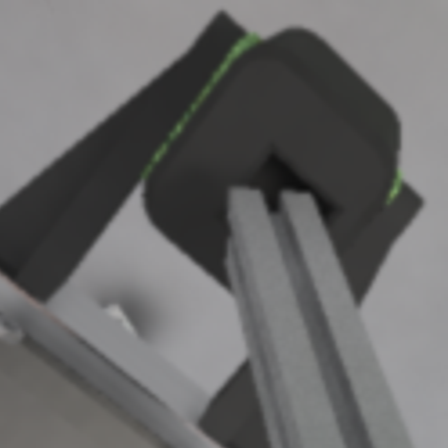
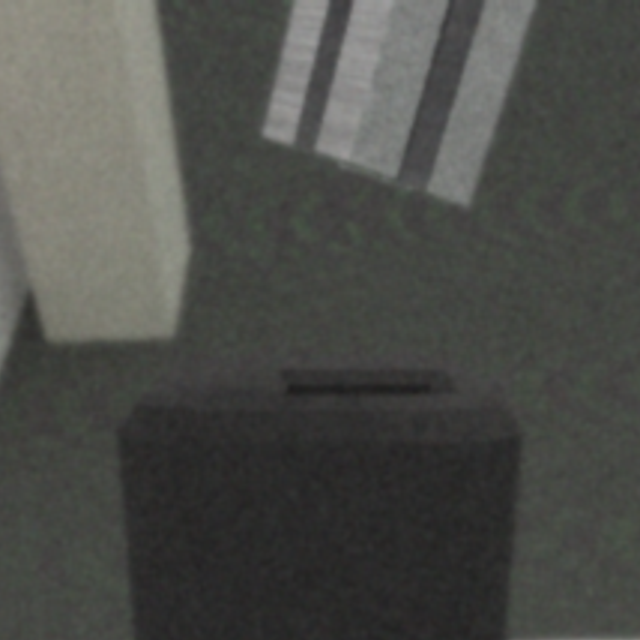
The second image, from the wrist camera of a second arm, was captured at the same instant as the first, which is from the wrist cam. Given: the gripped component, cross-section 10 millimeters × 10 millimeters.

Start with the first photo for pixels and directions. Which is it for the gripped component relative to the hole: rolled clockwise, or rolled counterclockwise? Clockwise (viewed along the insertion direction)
counterclockwise
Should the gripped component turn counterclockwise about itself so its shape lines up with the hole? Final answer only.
no
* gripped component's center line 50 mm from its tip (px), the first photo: [332, 428]
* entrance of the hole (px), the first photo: [278, 212]
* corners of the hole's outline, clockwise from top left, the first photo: [271, 152], [334, 209], [285, 269], [222, 214]
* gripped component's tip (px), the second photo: [364, 171]
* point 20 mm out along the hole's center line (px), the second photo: [367, 42]
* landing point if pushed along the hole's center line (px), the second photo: [361, 381]
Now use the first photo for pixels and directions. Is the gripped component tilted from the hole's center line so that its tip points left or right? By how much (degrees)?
left, 12°
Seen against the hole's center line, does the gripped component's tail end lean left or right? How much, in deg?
right, 12°
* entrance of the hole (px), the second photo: [361, 381]
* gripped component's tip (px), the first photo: [268, 230]
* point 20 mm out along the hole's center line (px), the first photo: [262, 240]
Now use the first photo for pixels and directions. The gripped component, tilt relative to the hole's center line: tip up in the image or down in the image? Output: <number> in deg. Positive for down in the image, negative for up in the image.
-12
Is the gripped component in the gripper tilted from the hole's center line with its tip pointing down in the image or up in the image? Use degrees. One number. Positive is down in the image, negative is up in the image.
-12
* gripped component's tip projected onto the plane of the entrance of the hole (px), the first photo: [278, 212]
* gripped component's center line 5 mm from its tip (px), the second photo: [389, 84]
